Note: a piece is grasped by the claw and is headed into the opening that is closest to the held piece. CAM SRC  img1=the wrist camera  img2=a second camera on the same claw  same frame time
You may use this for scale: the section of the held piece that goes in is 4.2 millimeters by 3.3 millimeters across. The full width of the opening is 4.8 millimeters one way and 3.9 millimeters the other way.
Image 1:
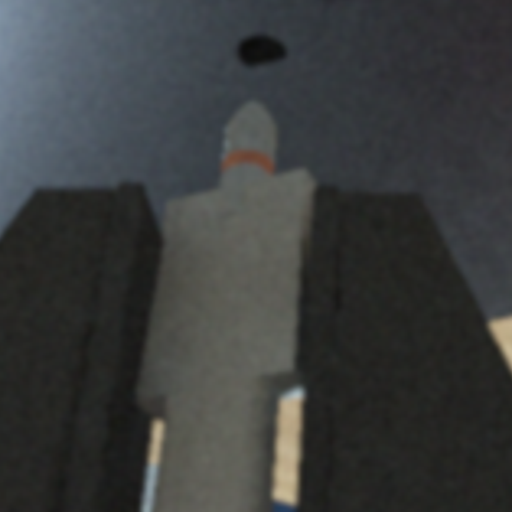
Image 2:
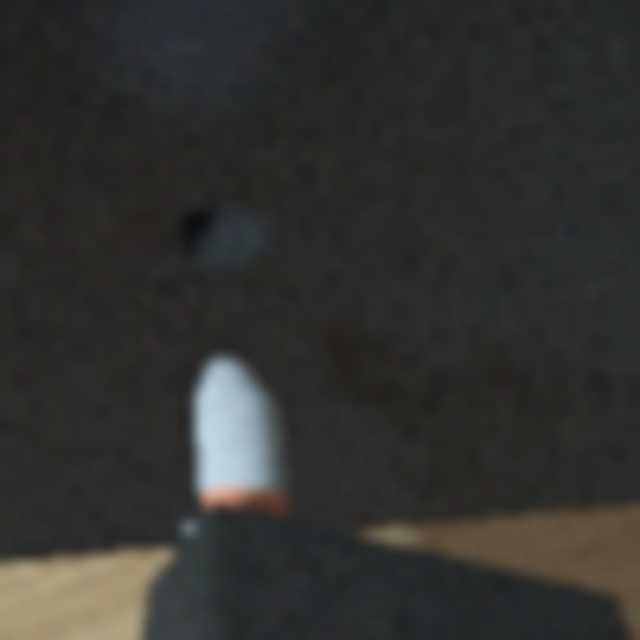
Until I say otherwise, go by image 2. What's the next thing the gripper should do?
It's lined up and straight, so guide it straight in.
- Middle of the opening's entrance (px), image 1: (261, 52)
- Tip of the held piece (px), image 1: (254, 109)
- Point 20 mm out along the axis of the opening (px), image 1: (243, 231)
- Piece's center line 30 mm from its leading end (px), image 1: (219, 438)
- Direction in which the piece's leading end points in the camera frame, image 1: [-0.01, -0.70, 0.71]
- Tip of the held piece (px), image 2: (224, 371)
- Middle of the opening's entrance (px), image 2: (215, 237)
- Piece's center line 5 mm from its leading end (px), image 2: (232, 478)
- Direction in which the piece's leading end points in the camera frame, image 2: [-0.15, -0.86, 0.48]
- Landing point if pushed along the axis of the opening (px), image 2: (214, 235)
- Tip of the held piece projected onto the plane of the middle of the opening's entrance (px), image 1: (259, 54)
